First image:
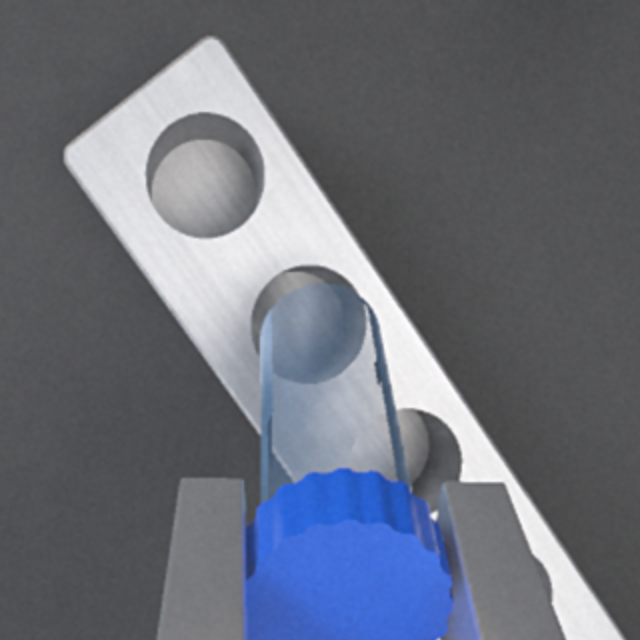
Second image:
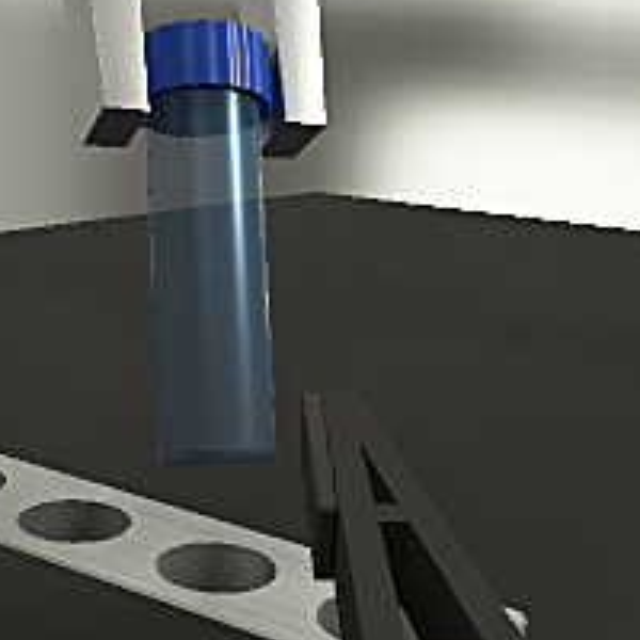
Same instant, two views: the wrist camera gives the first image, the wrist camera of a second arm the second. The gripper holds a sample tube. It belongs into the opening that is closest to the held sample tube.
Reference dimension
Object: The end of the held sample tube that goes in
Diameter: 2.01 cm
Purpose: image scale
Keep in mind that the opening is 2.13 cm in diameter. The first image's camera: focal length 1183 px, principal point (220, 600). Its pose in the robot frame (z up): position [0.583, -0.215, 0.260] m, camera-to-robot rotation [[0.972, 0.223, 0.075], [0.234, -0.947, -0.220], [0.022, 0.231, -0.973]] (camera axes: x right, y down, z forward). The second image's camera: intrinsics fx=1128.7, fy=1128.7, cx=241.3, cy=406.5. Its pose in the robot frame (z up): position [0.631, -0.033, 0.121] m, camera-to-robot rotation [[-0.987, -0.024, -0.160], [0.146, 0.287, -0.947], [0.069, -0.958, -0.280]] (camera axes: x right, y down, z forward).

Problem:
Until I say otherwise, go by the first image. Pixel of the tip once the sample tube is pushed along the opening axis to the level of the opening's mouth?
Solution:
(309, 336)
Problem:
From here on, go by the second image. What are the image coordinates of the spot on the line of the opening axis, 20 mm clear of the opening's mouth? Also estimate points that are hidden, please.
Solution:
(223, 457)
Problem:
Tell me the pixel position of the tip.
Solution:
(217, 461)
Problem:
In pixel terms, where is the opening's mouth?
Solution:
(216, 566)
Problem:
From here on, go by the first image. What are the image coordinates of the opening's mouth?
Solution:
(308, 325)
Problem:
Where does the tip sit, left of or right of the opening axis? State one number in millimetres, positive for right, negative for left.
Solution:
0.2
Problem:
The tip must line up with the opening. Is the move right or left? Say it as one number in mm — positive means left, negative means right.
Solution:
0.2
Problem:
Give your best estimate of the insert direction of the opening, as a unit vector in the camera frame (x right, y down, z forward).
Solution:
[-0.02, -0.23, 0.97]
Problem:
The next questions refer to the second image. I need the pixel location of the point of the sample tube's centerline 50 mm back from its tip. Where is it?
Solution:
(204, 178)
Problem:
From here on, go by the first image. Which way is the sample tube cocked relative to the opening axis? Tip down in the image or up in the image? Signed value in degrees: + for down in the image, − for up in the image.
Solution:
-24
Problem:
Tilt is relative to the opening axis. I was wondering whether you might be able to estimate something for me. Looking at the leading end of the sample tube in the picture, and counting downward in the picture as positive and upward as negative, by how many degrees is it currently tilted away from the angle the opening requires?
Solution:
-24°
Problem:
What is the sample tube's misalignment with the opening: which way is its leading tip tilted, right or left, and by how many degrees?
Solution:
Right, 3 degrees
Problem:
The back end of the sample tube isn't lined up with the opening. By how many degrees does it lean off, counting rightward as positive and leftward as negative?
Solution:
-3°
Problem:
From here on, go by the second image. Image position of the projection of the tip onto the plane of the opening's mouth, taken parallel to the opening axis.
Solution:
(211, 562)
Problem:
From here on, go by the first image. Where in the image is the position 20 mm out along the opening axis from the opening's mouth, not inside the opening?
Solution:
(320, 325)
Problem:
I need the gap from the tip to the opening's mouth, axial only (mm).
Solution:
18.7 mm
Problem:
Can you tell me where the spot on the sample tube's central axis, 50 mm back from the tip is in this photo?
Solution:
(336, 501)
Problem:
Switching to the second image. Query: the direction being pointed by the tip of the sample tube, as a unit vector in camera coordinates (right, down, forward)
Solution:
[0.05, 0.99, -0.13]
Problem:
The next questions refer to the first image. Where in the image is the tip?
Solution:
(320, 338)
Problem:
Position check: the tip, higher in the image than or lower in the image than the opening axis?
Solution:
Lower
